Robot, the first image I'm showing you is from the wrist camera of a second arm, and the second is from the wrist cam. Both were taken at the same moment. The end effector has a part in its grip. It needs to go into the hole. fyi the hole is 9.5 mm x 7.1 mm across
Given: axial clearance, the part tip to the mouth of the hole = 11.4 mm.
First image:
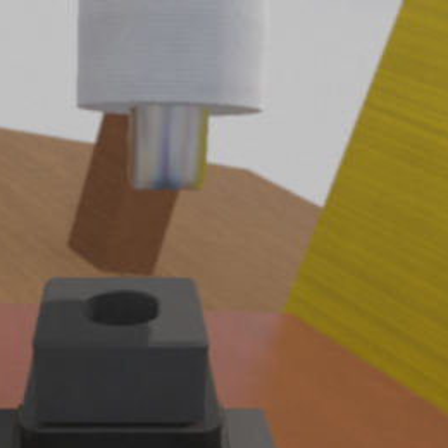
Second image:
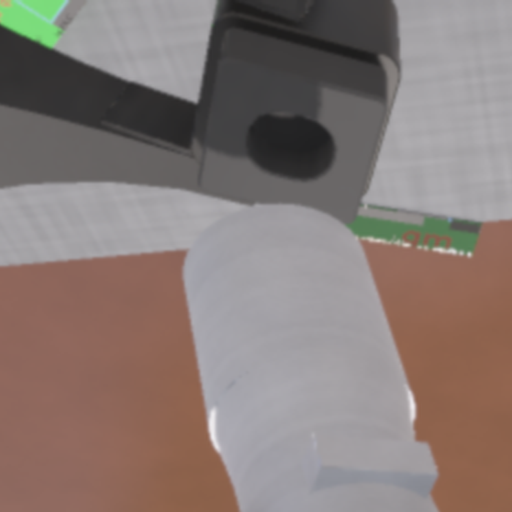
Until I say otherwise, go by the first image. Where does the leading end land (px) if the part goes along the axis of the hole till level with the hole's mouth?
(163, 310)
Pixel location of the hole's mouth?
(120, 306)
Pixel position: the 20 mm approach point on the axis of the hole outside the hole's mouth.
(120, 83)
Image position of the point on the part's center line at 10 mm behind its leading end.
(170, 68)
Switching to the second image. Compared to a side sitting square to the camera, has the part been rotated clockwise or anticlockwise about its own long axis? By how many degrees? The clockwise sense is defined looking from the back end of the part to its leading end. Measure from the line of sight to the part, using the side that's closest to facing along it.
Clockwise, 25 deg
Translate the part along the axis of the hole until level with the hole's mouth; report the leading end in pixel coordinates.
(272, 177)
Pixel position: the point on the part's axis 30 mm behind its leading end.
(318, 440)
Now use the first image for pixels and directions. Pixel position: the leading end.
(166, 188)
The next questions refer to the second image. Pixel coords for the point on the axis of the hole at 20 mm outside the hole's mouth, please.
(281, 249)
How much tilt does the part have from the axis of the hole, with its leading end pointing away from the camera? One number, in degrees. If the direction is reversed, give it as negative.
-3
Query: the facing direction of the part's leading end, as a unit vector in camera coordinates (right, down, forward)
[-0.22, -0.75, 0.63]
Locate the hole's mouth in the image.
(290, 147)
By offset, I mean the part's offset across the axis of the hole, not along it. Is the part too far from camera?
Yes
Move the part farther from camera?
No
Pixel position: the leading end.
(266, 233)
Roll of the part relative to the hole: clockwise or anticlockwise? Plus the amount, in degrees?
Clockwise, 2 deg
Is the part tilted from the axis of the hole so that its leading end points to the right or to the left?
Left
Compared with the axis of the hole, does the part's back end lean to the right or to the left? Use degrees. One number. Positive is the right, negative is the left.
+12
